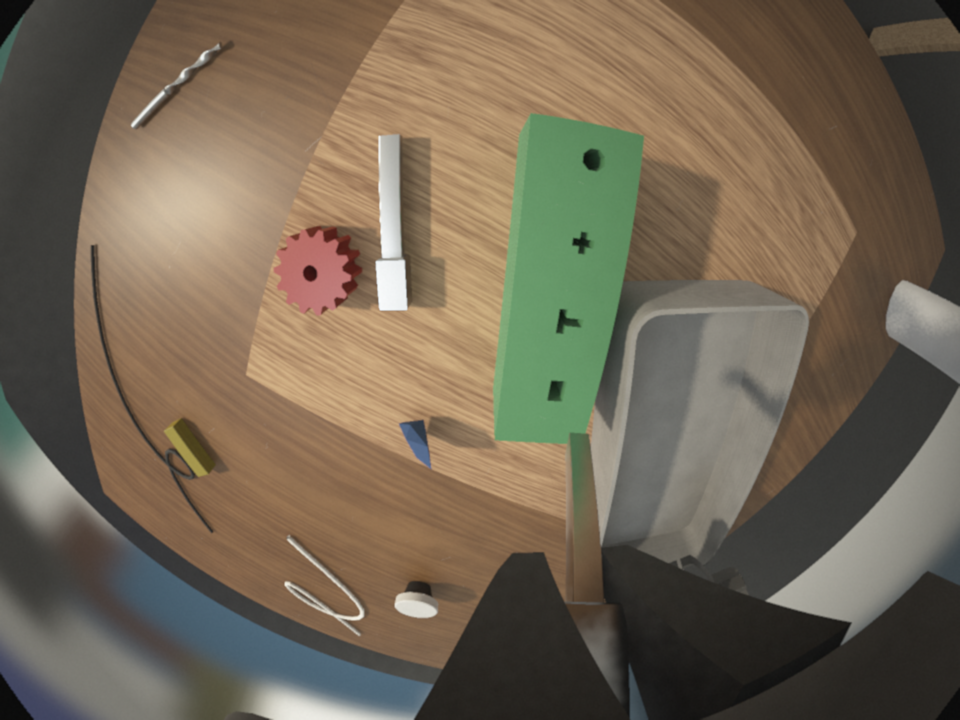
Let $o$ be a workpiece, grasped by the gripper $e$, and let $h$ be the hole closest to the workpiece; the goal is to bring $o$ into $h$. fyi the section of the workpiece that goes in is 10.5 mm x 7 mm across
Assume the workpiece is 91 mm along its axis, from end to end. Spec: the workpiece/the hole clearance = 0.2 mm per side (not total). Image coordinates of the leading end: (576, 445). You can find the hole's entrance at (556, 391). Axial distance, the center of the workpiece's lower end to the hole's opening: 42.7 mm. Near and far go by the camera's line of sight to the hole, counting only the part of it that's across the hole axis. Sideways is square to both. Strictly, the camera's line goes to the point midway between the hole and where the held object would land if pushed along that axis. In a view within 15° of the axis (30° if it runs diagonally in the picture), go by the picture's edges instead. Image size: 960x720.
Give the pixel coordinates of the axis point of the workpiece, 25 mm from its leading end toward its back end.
(580, 497)

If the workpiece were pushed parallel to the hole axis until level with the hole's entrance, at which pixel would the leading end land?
(557, 383)

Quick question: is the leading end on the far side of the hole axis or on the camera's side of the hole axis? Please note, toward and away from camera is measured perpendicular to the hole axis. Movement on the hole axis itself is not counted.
camera's side

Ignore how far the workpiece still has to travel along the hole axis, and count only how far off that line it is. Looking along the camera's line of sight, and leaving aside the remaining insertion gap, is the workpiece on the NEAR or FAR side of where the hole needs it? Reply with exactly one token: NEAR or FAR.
NEAR

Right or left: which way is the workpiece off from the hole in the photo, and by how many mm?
Right, 1.1 mm

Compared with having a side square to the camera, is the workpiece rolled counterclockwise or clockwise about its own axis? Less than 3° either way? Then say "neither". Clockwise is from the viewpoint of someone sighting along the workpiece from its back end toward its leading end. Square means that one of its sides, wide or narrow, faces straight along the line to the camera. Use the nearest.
clockwise

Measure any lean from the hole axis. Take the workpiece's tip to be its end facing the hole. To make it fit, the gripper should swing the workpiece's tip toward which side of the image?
Left

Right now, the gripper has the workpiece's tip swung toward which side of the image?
Right

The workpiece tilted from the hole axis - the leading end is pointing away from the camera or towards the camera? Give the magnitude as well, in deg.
4° away

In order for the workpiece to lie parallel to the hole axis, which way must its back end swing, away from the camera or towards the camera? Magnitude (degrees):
4° away
